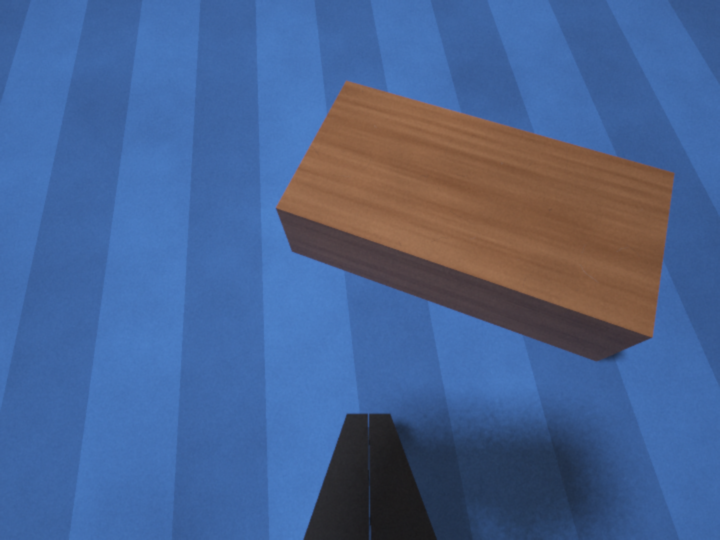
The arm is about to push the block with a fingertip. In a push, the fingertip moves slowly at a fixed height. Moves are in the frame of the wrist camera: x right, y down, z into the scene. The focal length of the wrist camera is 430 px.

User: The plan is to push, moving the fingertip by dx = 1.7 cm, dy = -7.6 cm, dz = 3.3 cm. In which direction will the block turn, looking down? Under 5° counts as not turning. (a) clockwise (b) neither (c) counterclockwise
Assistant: a

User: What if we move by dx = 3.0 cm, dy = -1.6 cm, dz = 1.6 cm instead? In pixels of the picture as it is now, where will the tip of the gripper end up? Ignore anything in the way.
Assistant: (469, 356)

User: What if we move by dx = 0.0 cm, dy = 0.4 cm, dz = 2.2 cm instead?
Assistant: (367, 417)

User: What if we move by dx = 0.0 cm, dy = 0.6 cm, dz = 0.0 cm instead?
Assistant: (367, 457)
